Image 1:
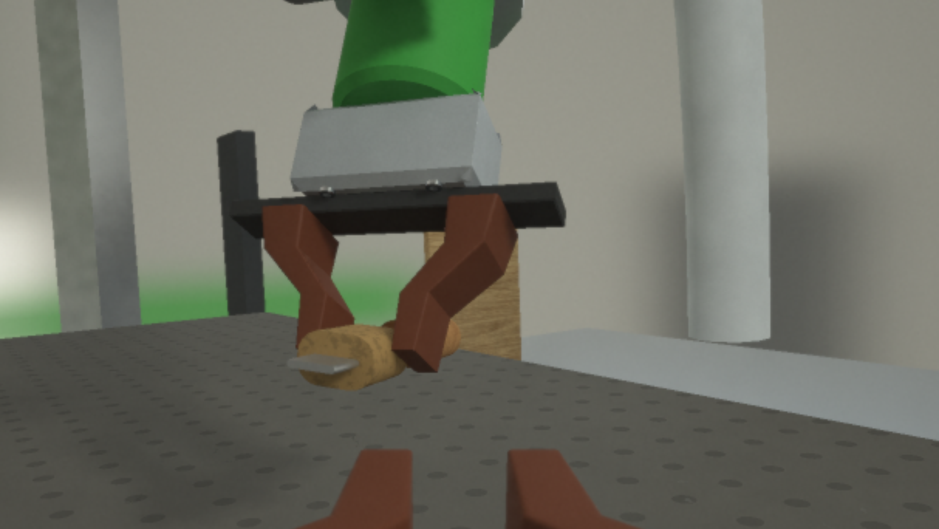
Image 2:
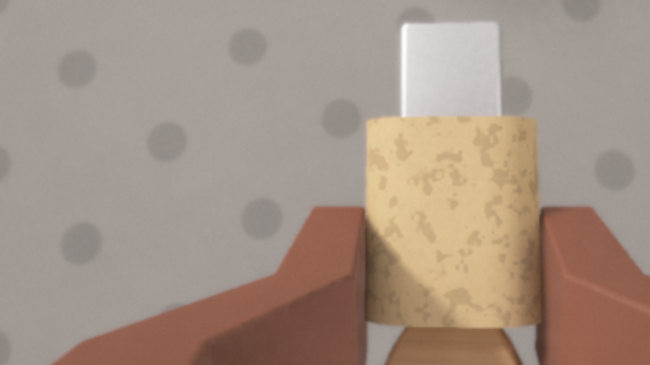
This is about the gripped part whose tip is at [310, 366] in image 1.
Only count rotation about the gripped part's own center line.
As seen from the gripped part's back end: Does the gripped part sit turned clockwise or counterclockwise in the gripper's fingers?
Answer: counterclockwise

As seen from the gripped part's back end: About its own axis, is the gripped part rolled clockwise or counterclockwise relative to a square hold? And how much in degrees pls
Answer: 7° counterclockwise

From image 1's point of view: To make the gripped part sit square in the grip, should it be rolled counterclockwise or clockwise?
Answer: counterclockwise

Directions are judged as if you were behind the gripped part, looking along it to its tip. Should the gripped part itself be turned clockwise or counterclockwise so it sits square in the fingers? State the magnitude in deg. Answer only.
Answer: 7° clockwise
